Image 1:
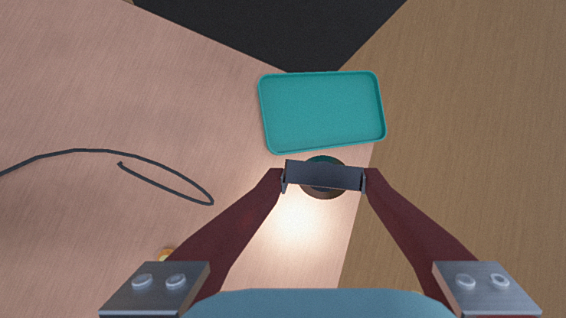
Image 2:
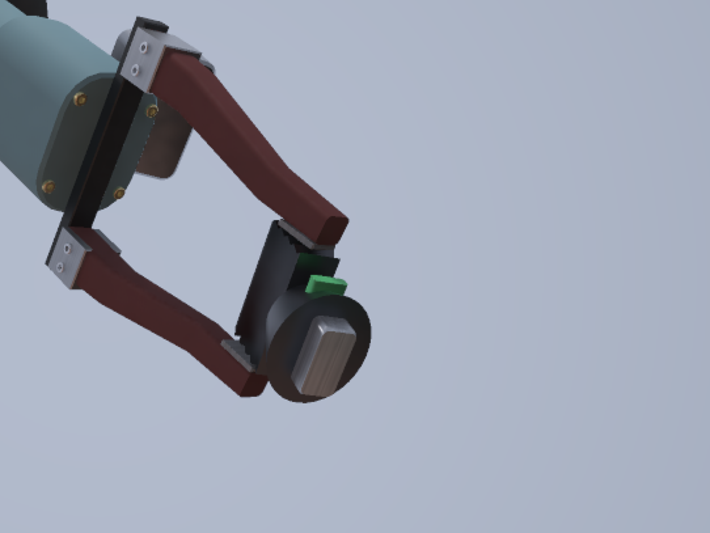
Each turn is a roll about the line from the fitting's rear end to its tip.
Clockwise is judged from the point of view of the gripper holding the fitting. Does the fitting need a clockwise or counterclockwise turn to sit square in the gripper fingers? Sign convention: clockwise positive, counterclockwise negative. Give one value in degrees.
-6
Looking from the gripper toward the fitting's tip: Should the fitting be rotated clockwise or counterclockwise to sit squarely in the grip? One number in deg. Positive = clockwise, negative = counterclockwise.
-6
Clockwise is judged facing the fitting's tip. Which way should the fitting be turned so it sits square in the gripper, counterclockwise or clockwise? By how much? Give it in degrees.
6° clockwise
